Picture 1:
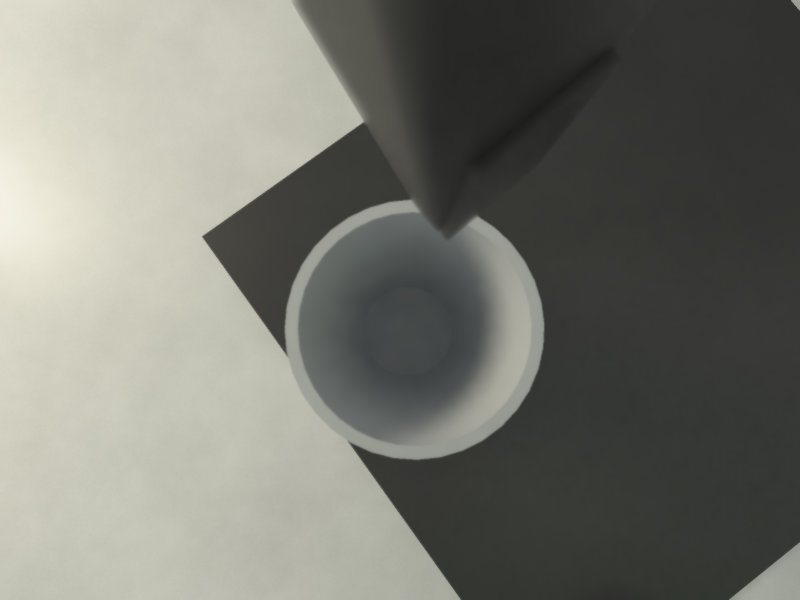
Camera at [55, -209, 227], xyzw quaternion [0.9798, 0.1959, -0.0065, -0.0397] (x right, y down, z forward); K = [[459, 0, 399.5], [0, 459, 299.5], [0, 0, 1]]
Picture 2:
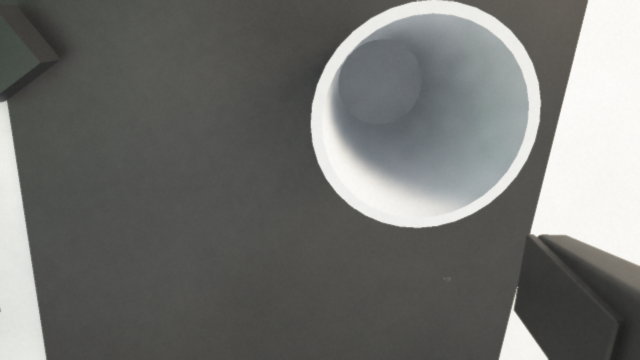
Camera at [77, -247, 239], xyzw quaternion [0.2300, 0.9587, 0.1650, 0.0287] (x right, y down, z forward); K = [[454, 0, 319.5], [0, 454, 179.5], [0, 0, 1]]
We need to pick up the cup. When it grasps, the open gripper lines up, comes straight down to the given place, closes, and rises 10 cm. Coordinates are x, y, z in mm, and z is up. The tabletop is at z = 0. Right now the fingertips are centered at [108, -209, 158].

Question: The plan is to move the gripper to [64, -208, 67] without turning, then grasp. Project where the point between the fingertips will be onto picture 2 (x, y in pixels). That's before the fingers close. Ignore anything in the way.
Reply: [388, 104]

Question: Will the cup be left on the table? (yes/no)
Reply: no
